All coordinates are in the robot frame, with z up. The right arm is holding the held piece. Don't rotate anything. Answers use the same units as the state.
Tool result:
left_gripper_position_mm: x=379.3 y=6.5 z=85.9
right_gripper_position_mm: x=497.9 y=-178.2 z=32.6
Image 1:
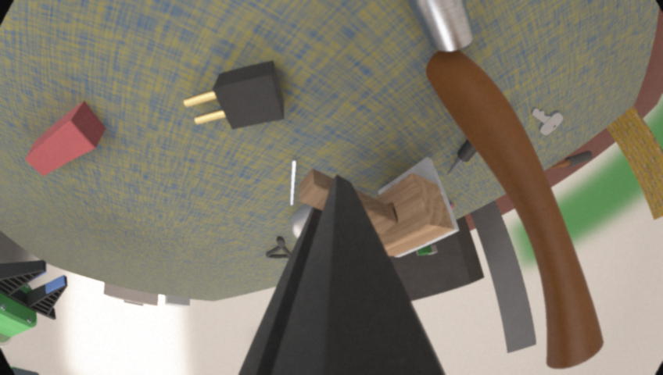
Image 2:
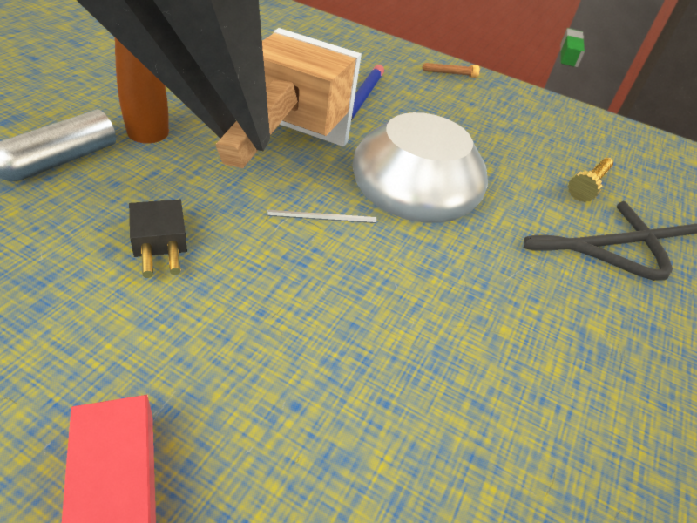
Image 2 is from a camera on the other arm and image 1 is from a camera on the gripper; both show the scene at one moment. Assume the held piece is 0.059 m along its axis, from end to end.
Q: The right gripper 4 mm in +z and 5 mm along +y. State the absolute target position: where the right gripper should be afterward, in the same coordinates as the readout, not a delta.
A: x=497.9 y=-173.2 z=36.6
